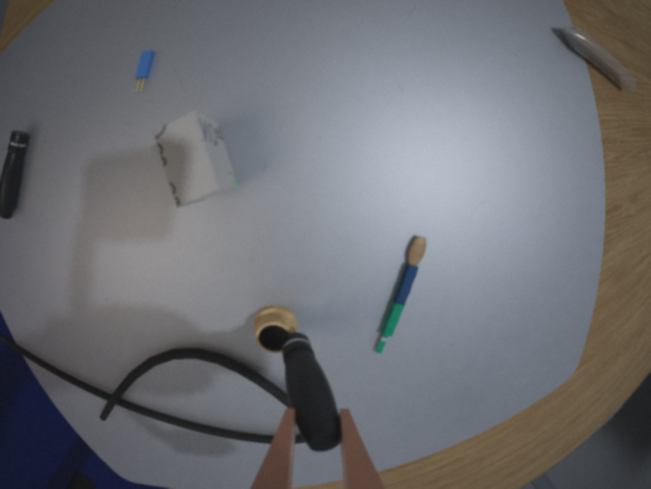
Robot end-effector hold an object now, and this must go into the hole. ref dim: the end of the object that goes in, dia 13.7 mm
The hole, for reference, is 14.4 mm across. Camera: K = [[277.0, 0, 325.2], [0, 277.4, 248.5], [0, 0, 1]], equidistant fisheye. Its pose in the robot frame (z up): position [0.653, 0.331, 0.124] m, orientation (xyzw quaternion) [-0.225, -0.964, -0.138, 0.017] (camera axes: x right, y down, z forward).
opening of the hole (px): (274, 338)
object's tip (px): (295, 344)
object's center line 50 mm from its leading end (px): (320, 427)
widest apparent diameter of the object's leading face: 28 px
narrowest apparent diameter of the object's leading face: 23 px
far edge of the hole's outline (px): (273, 350)
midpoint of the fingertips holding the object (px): (317, 417)
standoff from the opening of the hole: 3 mm
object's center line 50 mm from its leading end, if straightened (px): (296, 430)
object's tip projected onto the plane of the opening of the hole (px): (295, 340)
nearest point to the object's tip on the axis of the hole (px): (273, 341)
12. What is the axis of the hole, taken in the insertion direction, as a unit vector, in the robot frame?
[0.00, 0.00, -1.00]
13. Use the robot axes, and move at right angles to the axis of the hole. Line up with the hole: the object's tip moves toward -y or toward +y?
-y
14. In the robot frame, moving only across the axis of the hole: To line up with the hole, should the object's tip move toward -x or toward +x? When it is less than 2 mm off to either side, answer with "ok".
+x
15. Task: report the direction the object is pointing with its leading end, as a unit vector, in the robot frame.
[0.14, -0.07, -0.99]
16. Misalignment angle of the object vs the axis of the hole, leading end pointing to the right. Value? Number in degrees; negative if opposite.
-9
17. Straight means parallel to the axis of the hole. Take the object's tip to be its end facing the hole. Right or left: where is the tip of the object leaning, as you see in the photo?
left
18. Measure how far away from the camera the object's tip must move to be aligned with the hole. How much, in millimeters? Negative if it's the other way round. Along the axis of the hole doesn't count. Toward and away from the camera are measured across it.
0
